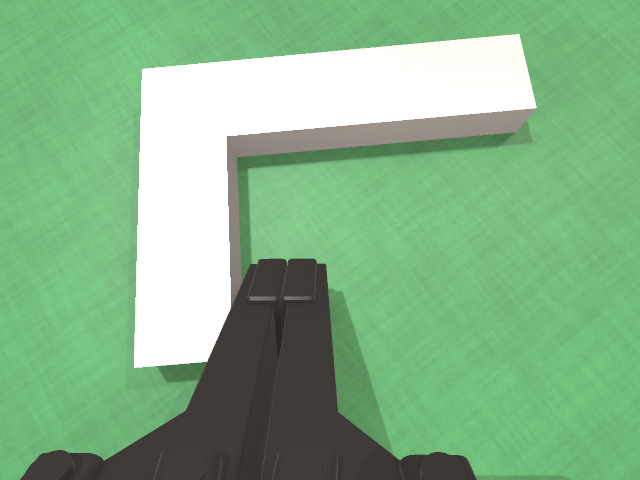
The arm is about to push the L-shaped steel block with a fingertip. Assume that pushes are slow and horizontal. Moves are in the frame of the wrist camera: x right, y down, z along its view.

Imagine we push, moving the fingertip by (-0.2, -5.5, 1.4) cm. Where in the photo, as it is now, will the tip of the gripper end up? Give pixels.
(286, 82)

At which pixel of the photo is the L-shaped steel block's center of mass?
(286, 150)

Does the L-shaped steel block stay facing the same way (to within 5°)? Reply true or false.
true
